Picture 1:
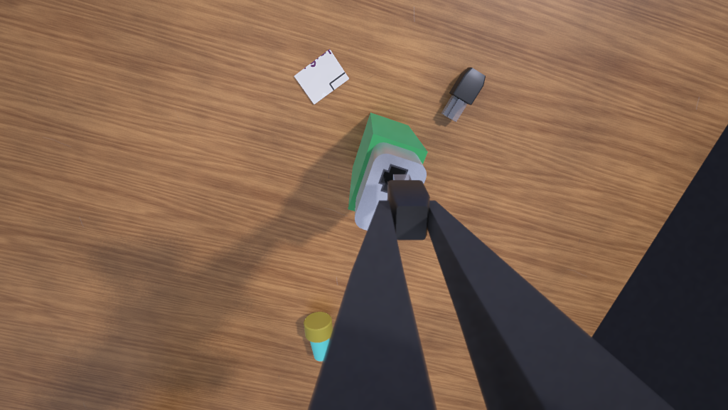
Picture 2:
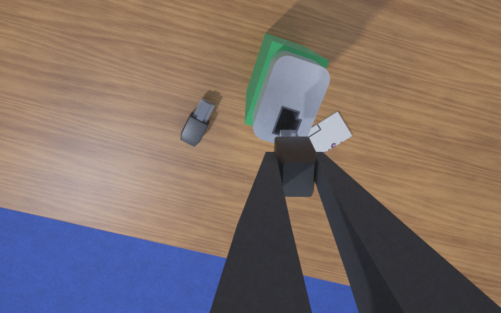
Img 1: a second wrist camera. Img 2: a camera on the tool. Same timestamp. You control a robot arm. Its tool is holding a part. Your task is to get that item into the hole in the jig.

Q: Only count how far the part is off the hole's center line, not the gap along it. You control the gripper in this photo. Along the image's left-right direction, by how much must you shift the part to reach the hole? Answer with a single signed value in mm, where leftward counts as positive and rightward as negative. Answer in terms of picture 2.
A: -2.0 mm
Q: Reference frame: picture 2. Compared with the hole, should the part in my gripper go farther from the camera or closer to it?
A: It should go closer to the camera.
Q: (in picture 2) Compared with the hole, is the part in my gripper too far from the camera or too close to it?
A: It's too far from the camera.
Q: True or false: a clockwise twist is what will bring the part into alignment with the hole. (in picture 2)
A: True
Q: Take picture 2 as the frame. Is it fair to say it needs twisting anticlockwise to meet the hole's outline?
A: No
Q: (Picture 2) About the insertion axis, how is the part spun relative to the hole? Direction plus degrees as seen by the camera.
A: CCW 18.1°
